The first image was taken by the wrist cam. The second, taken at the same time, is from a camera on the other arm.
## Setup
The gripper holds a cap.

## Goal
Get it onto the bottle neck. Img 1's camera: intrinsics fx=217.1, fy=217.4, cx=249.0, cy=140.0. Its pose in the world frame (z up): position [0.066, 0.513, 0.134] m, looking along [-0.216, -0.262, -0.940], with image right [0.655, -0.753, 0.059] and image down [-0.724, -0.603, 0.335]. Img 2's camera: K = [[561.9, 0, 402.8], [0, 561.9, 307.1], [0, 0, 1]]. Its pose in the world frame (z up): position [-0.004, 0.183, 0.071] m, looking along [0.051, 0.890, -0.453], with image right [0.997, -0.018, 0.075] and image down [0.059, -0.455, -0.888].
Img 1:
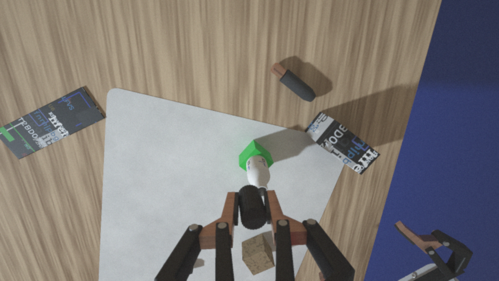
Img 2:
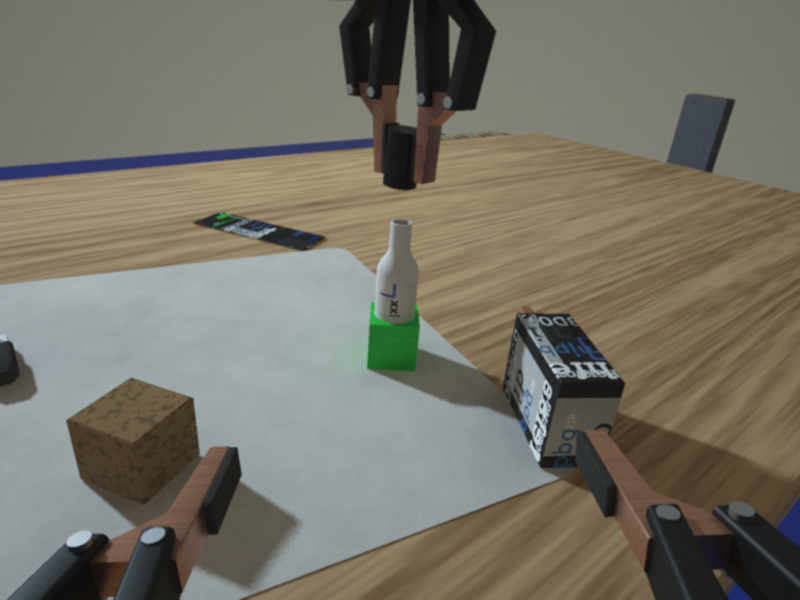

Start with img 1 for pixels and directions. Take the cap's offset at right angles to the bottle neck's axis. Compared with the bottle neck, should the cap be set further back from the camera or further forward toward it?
Further back

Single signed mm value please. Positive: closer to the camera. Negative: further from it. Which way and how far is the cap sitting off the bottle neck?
9

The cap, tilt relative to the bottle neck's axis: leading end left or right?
Left
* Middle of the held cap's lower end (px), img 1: (249, 194)
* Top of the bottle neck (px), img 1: (262, 191)
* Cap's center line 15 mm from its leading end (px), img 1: (251, 207)
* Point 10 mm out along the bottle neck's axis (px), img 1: (263, 199)
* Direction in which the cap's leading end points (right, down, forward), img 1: [-0.12, -0.33, 0.94]
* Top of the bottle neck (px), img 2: (401, 222)
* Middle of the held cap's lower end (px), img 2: (399, 184)
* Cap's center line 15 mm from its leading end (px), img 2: (403, 153)
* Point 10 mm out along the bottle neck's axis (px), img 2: (403, 201)
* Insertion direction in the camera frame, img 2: [-0.08, 0.89, 0.45]
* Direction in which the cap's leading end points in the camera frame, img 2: [-0.12, 0.86, 0.49]
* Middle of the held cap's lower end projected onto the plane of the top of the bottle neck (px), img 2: (397, 213)
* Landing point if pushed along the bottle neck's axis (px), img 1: (248, 184)

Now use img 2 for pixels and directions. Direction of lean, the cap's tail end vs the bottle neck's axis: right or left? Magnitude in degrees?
3° right

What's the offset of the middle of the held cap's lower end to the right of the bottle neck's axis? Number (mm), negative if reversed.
-2

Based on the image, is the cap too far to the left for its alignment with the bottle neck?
Yes
